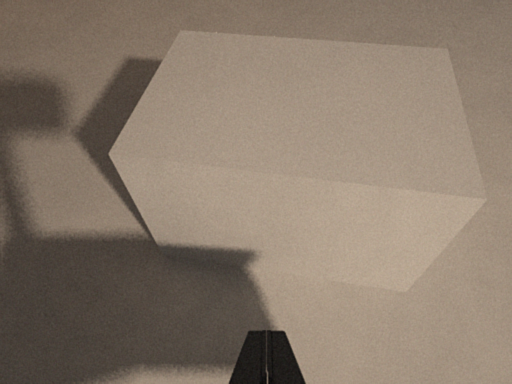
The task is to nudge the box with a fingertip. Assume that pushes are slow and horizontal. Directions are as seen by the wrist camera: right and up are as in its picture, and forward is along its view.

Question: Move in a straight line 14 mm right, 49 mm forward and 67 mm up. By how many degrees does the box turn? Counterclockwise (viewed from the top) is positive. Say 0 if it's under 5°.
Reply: 0
